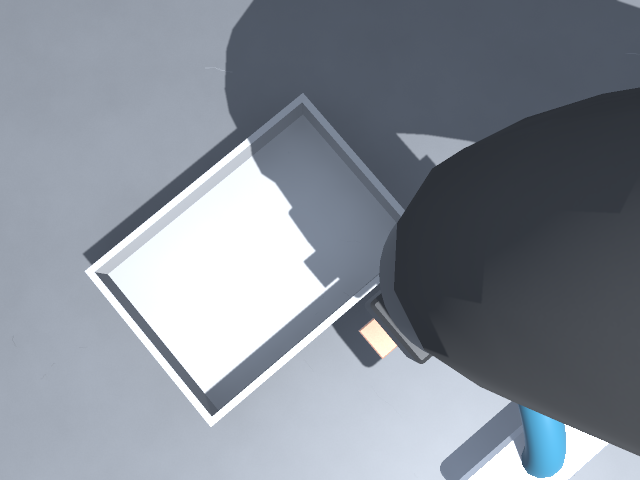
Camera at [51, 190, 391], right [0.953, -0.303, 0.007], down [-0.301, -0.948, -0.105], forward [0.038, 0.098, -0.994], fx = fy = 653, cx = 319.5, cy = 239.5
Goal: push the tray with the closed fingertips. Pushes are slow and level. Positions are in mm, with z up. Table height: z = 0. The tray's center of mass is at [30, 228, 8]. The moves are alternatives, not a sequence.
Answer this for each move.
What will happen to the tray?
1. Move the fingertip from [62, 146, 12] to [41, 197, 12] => It slides along with almost no turn.
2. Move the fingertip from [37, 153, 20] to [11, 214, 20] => It slides, and turns clockwise by about 15° (seen from above).
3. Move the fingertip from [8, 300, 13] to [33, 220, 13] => It slides along with almost no turn.
